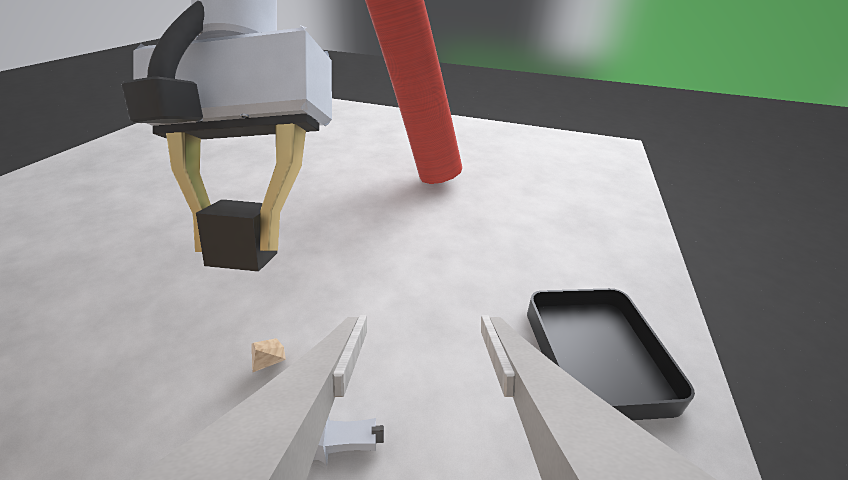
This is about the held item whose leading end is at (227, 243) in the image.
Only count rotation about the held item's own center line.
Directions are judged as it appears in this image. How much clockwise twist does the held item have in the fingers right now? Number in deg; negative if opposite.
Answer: 8
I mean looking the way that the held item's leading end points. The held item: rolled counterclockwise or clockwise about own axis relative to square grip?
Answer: Counterclockwise
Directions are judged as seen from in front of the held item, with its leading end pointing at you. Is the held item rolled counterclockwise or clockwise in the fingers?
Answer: Clockwise
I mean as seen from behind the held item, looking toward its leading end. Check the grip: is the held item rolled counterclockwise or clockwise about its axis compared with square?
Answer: Counterclockwise
